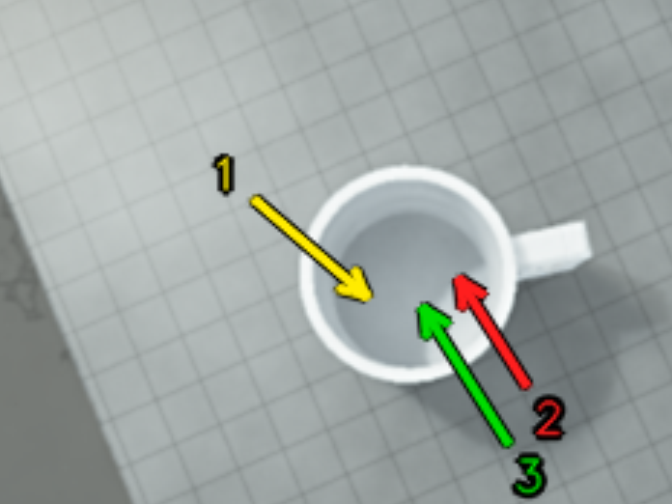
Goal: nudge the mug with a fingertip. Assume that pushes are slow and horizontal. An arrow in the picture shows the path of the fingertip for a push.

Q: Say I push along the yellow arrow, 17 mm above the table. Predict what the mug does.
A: It slides, and turns counterclockwise by about 15° (seen from above).
